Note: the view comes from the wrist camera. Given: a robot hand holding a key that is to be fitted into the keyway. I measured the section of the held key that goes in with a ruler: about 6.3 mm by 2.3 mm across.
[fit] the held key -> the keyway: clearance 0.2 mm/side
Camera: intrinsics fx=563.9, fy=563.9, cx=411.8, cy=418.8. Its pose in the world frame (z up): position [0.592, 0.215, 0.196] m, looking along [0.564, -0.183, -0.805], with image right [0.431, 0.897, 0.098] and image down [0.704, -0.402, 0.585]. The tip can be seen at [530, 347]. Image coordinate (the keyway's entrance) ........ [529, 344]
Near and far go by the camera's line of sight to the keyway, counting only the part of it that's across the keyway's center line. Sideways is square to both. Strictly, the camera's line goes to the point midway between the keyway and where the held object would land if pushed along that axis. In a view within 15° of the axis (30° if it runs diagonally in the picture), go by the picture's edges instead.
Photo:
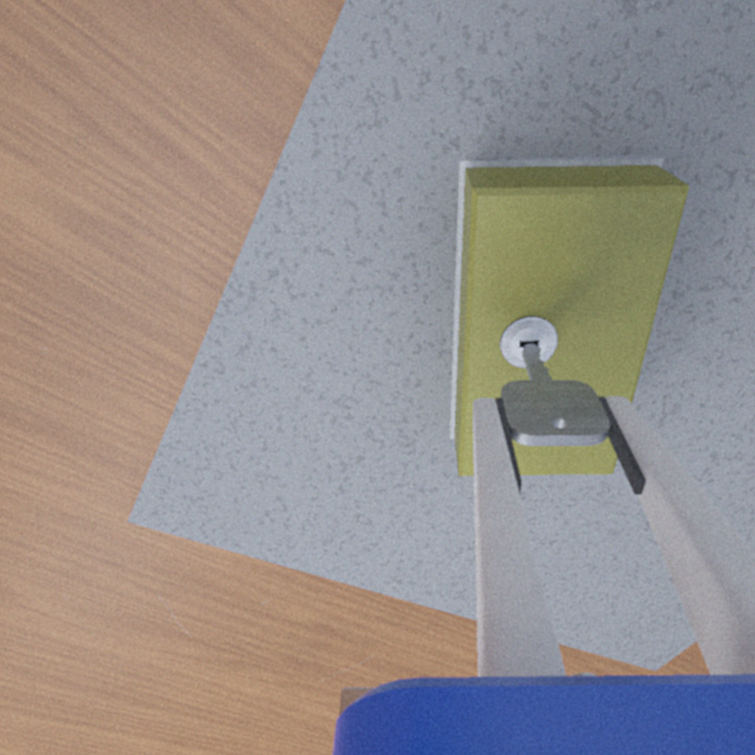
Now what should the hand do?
It's lined up and straight, so guide it straight in.

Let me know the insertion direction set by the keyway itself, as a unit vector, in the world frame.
[0.04, 0.09, -1.00]

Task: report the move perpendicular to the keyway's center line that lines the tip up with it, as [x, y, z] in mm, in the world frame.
[-0.1, 0.1, 0.0]

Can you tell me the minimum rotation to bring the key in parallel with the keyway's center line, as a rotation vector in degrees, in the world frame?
[0, 0, 0]

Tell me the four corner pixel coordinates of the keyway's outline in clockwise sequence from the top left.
[519, 340], [539, 340], [538, 347], [518, 347]

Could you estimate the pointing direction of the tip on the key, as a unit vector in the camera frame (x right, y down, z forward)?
[0.00, -0.59, 0.81]

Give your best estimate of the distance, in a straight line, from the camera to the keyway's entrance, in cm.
19.5 cm

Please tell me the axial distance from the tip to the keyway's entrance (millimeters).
1.9 mm

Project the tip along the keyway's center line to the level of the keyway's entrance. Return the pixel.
[529, 344]

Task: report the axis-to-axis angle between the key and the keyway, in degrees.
0°
